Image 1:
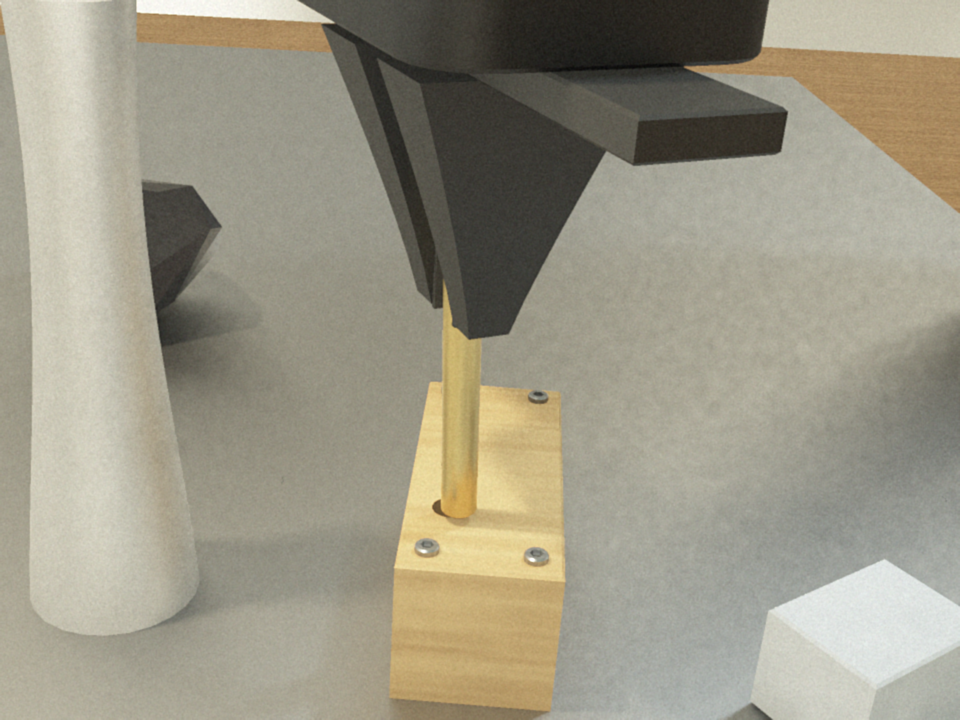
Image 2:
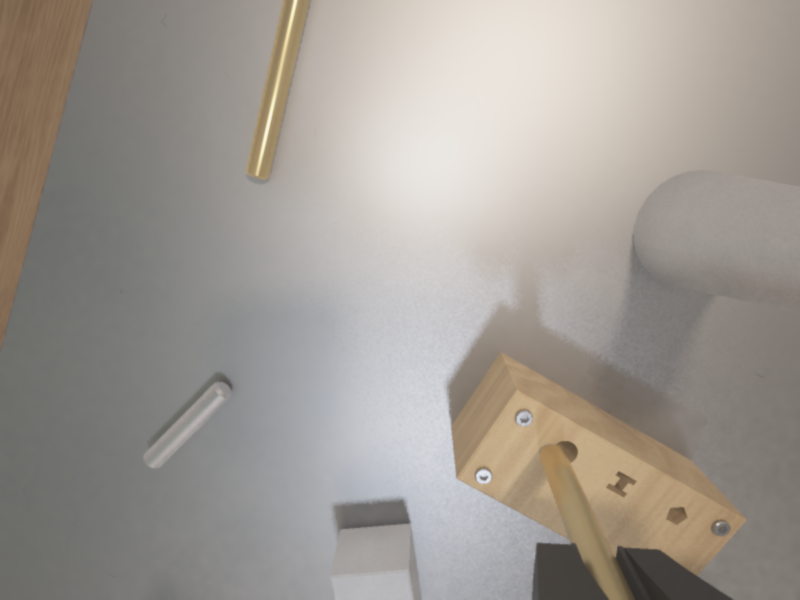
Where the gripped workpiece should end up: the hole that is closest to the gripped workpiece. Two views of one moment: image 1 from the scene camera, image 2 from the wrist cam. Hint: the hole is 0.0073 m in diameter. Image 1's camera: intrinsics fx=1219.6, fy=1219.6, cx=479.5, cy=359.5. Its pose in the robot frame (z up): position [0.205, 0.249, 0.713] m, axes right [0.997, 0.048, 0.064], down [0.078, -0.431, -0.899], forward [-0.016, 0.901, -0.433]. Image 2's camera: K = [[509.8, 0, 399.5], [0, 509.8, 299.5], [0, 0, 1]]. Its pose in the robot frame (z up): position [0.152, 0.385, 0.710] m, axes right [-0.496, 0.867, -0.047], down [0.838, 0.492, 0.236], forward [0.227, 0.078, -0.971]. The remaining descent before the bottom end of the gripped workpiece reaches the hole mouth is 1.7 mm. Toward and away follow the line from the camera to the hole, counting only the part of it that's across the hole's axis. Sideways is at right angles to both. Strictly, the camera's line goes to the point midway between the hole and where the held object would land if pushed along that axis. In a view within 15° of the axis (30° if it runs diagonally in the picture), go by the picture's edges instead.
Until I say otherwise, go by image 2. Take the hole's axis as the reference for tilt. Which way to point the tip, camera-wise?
Toward the camera.
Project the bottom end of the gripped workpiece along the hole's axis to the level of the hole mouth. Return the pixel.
[551, 452]
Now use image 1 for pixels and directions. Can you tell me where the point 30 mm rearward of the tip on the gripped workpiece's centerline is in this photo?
[461, 380]
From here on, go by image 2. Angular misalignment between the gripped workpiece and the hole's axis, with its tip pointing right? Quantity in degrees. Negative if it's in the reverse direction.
+0.9
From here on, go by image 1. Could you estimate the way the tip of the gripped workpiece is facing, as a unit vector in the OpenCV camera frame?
[-0.02, 0.86, 0.51]
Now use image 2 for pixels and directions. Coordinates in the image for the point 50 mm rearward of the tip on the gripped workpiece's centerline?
[606, 585]
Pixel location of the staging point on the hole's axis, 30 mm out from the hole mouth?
[600, 524]
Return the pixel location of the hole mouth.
[564, 452]
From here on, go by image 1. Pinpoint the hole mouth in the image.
[450, 507]
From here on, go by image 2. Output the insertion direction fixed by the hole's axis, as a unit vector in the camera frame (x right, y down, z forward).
[0.05, -0.24, 0.97]
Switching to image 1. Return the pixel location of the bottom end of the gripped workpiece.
[458, 509]
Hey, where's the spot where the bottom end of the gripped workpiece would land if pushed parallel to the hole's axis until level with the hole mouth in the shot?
[458, 516]
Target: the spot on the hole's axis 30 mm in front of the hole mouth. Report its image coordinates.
[458, 373]
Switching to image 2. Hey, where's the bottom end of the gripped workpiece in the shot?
[552, 455]
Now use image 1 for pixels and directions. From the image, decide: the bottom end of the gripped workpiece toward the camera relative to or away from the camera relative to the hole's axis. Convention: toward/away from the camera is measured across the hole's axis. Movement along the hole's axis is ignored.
toward
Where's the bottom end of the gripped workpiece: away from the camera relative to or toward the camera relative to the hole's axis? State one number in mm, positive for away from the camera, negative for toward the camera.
-3
